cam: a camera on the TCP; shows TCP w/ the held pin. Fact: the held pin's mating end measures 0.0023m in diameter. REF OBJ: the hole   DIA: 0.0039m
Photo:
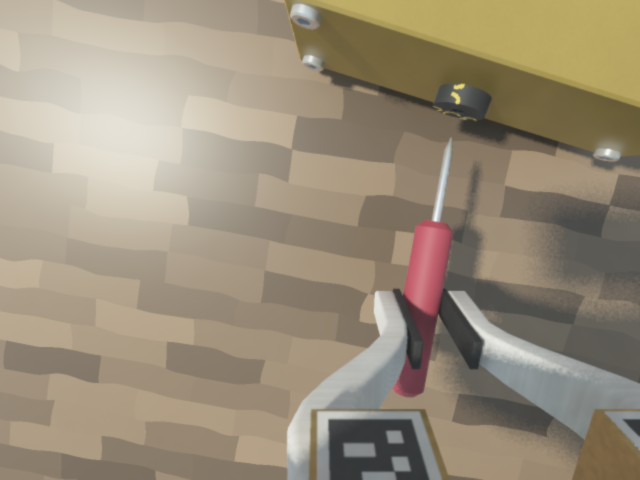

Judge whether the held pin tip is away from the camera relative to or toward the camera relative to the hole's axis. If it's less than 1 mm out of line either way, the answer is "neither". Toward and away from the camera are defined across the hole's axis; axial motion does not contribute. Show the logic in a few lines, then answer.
Tip at (451, 137), hole at (458, 111)
Gap along the axis ≈ 7.9 mm
Pushed straight in, it lands at (461, 109)
Its miss has a component of 3.0 px toward the camera
Scale that way ≈ 1.02 px/mm
Offset = 3.0 / 1.02 = 2.9 mm
Answer: Toward
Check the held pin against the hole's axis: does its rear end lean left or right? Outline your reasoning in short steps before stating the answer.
Tip at (451, 137)
50 mm back along its center line: (418, 313)
If it were straight, that would be at (393, 302)
The difference has a component of 27.3 px right
At about 3.58 px/mm, that's 27.3 / 3.58 = 7.6 mm
Its rear end leans asin(7.6 / 50) = 9° that way, so its tip points left
Answer: Right
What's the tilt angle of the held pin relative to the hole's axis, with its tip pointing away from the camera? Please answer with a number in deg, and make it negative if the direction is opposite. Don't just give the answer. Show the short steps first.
If it were straight, the held pin would be seen about 79° from end-on
It's seen about 73° from end-on
Its rear end leans 79 - 73 = 6° toward the camera, so its tip points away from the camera
Answer: +6
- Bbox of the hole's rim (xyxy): [451, 109, 465, 113]
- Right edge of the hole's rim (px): (465, 113)
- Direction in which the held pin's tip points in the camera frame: [0.17, -0.98, -0.02]
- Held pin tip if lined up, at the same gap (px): (448, 139)
